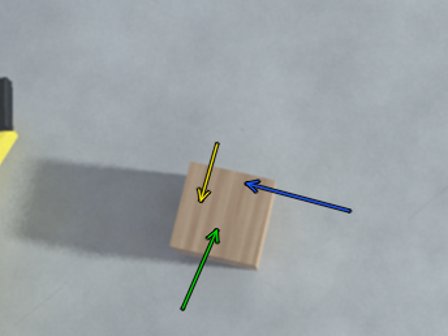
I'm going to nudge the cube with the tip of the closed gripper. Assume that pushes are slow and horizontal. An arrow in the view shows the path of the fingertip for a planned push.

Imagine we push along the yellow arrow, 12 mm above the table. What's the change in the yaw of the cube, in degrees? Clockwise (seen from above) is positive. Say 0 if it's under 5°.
-33
